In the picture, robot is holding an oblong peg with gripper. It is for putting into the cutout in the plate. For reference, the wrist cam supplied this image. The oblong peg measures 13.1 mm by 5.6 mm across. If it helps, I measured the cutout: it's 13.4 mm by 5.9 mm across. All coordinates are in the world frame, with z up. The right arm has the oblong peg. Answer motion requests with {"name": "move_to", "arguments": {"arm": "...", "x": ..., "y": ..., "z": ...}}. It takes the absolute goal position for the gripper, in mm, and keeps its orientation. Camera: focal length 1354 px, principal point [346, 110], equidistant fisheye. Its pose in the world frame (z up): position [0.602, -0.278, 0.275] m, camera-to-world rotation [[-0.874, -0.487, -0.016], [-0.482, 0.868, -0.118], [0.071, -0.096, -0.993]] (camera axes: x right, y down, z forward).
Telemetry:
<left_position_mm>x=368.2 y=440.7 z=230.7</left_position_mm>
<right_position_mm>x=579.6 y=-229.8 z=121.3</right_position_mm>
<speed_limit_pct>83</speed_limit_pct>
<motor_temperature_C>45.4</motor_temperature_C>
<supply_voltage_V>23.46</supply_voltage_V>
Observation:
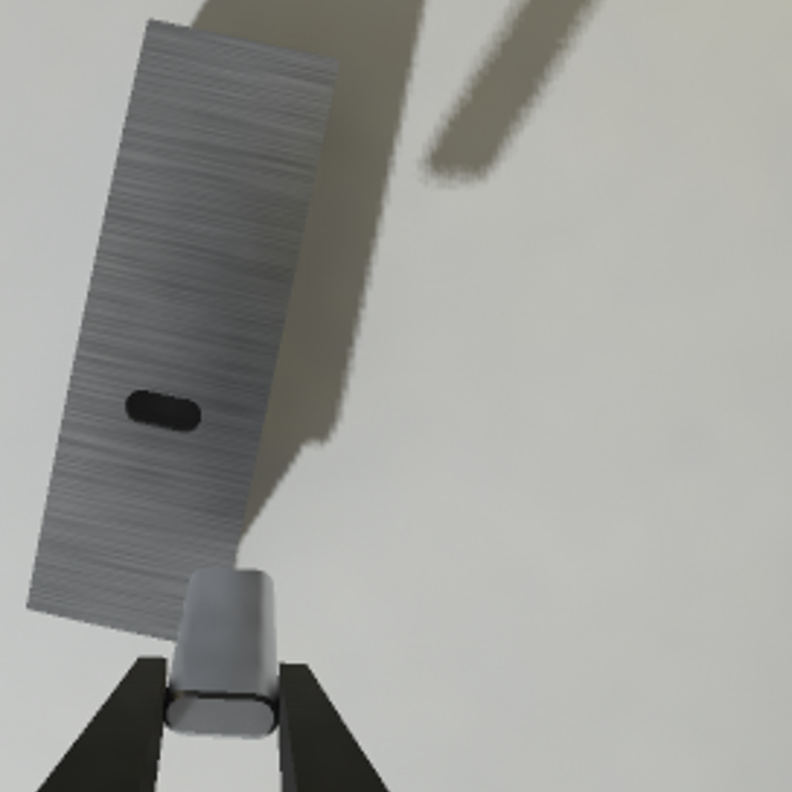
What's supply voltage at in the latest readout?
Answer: 23.46 V
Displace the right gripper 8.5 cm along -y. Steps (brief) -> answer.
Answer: Now at x=579.6 y=-229.8 z=121.3
Move by x=0.0 y=-85.0 z=0.0
x: 579.6 + 0.0 = 579.6
y: -229.8 - 85.0 = -314.8
z: 121.3 + 0.0 = 121.3
So: {"name": "move_to", "arguments": {"arm": "right", "x": 579.6, "y": -314.8, "z": 121.3}}
